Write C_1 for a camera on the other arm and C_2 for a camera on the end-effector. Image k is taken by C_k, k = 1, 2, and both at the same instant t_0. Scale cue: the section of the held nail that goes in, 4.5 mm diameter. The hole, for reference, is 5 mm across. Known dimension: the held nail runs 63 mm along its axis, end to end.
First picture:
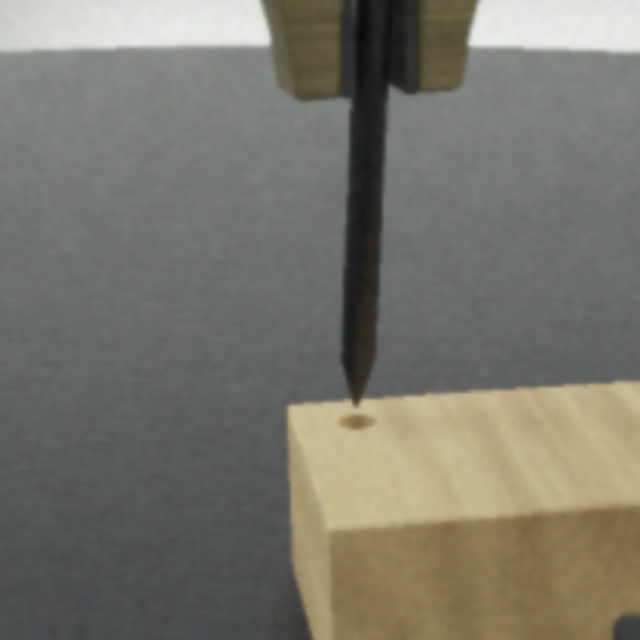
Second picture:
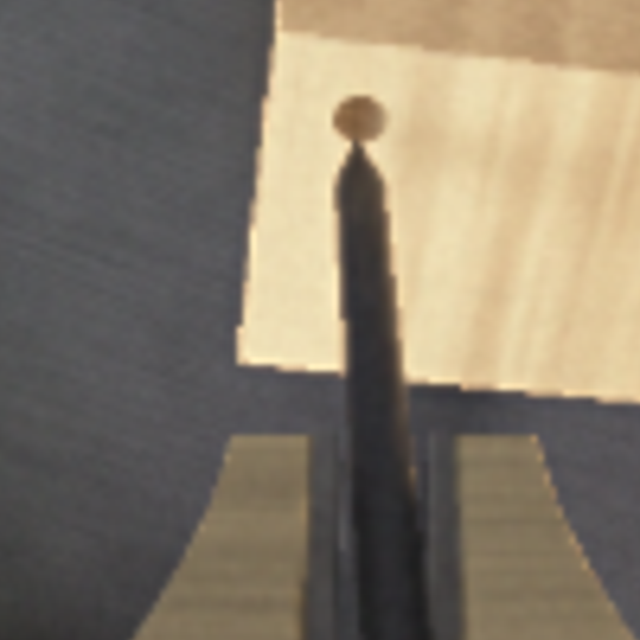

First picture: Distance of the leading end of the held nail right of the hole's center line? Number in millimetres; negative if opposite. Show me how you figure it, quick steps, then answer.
Tip at (356, 407), hole at (357, 421)
Gap along the axis ≈ 2.3 mm
Pushed straight in, it lands at (356, 424)
Its miss has a component of 0.9 px left
Scale that way ≈ 7.82 px/mm
Offset = 0.9 / 7.82 = 0.1 mm
Answer: -0.1
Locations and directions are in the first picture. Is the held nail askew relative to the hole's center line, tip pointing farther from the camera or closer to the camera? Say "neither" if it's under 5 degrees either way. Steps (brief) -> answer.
If it were straight, the held nail would be seen about 68° from end-on
It's seen about 69° from end-on
Its back end leans 69 - 68 = 1° farther from the camera, so its tip points closer to the camera
Answer: neither
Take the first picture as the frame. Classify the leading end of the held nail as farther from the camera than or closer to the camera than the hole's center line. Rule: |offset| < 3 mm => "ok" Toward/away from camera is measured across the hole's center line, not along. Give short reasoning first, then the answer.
The first picture: tip at (356, 407), hole at (357, 421)
The second picture: tip at (356, 142), hole at (360, 119)
Let g be the gap along the axis, d the offset away from the first picture's camera, and s the offset to the right in the first picture
s ≈ -0.1 mm
In the first picture it looks 1.8 mm out along the axis: 0.92 g + 0.39 d = 1.8
In the second picture it looks 2.0 mm out along the axis: 0.55 g - 0.81 d + 0.22 s = 2.0
Solving: g = 2.3 mm, d = -0.9 mm
Answer: ok
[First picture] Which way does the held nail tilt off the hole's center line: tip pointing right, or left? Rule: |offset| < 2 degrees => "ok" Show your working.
Tip at (356, 407)
30 mm back along its center line: (365, 179)
If it were straight, that would be at (352, 179)
The difference has a component of 13.6 px right
At about 8.32 px/mm, that's 13.6 / 8.32 = 1.6 mm
Its back end leans asin(1.6 / 30) = 3° that way, so its tip points left
Answer: left
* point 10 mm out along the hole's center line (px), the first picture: (355, 348)
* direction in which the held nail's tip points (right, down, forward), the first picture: [-0.04, 0.87, 0.49]
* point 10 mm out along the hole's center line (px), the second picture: (359, 185)
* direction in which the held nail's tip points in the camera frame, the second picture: [-0.06, -0.49, 0.87]
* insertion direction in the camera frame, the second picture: [0.00, -0.49, 0.87]
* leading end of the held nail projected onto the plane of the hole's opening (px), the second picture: (356, 127)
